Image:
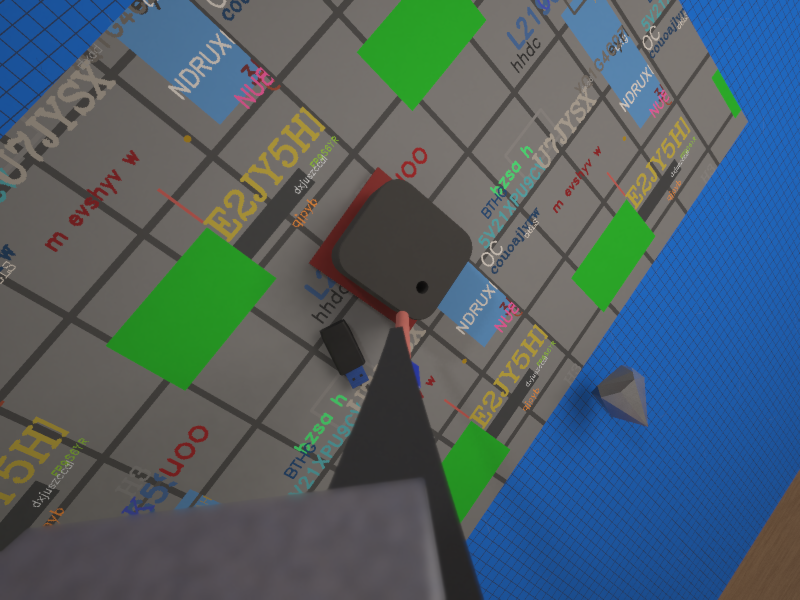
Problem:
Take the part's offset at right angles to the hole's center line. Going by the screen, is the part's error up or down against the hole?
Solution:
The error is down on the screen.
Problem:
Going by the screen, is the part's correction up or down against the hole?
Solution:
The correction is up on the screen.
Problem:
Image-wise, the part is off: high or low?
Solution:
Low
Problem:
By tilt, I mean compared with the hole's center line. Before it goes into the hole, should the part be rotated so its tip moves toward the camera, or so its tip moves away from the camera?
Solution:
It should be rotated so its tip moves toward the camera.
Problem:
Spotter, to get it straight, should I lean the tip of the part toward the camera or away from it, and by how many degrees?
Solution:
Toward the camera, 14.0°
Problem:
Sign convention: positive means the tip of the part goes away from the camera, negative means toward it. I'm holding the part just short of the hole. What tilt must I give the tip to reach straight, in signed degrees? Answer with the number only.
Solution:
-14.0
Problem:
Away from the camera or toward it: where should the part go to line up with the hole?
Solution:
Away from it
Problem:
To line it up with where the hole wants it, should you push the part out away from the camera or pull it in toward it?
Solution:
Push out
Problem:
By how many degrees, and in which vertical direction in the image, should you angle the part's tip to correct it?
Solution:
15.4° down
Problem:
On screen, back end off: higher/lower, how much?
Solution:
Lower, 15.4°
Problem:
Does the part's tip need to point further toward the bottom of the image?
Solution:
Yes
